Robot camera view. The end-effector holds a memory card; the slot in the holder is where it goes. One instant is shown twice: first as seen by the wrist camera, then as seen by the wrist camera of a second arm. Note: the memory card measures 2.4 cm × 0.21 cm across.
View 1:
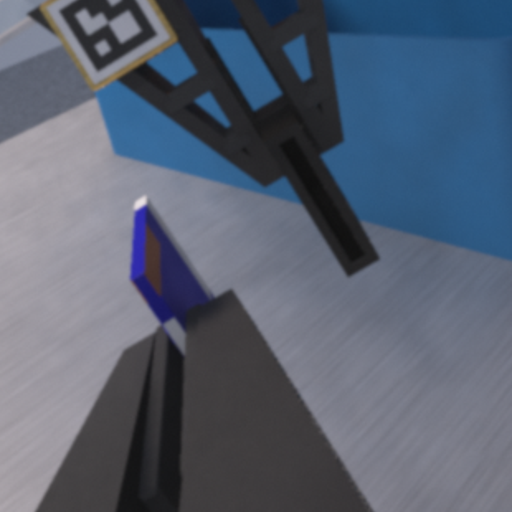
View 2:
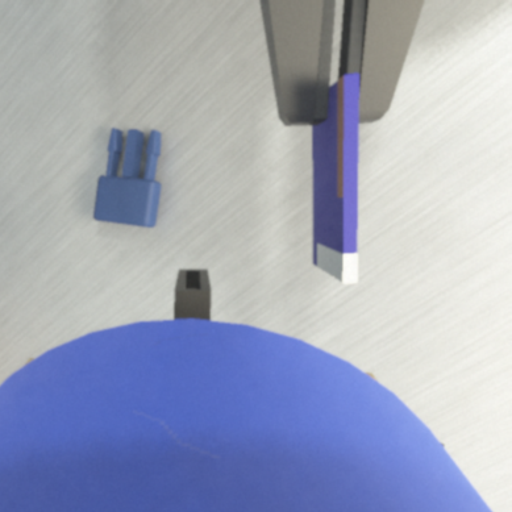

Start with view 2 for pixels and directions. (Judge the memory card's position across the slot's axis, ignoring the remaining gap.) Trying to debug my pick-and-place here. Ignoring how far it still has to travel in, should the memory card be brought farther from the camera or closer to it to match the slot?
Farther
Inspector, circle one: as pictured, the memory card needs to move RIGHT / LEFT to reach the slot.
Left
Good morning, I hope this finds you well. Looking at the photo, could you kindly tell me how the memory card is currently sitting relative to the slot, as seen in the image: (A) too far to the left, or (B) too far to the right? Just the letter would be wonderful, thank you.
B
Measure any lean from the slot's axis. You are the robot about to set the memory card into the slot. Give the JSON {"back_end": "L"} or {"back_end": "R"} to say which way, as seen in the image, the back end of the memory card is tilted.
{"back_end": "L"}
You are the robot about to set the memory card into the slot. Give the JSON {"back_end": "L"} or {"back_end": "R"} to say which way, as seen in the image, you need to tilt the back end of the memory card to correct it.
{"back_end": "R"}
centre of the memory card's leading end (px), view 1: (180, 256)
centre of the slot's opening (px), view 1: (323, 201)
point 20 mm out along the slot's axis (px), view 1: (345, 249)
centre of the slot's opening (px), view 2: (193, 278)
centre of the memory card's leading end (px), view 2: (332, 273)
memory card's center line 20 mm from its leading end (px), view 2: (332, 159)
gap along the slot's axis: 2.2 mm
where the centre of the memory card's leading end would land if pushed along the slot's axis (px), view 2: (331, 284)
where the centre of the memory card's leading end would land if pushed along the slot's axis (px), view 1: (180, 251)
